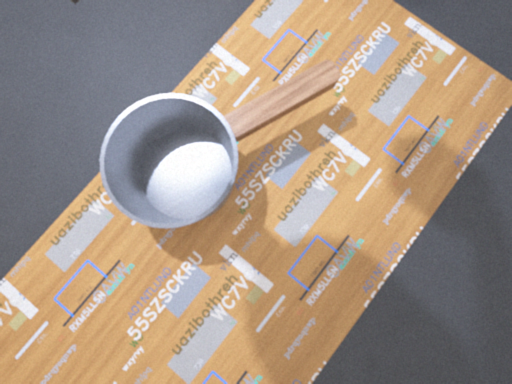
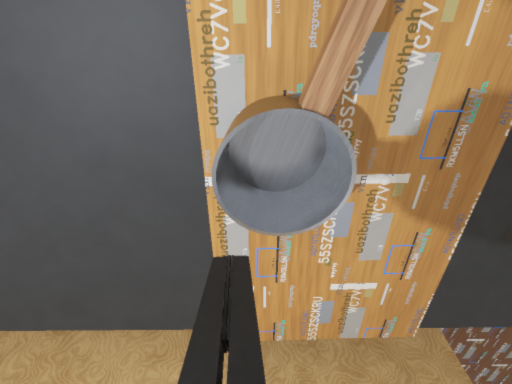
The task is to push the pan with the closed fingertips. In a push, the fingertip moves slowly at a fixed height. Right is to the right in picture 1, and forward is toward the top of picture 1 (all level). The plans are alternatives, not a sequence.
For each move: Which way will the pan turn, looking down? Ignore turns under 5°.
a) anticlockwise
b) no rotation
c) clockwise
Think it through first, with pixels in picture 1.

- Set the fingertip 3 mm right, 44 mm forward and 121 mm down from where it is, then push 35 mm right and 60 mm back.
Center of mass: [187, 164]
Path: [168, 63] to [206, 127]
Looking along the push, its line passes 32 mm left of the center of mass.
Pushing on the left turns it clockwise.
Answer: c

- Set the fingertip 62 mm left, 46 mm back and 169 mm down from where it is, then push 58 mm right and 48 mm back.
Center of mass: [187, 164]
Path: [114, 174] to [169, 221]
Looking along the push, its line passes 54 mm right of the center of mass.
Pushing on the right turns it counterclockwise.
Answer: a

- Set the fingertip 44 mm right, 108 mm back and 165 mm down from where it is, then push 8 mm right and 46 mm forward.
Center of mass: [187, 164]
Path: [217, 236] to [225, 189]
Looking along the push, its line passes 38 mm right of the center of mass.
Pushing on the right turns it counterclockwise.
Answer: a
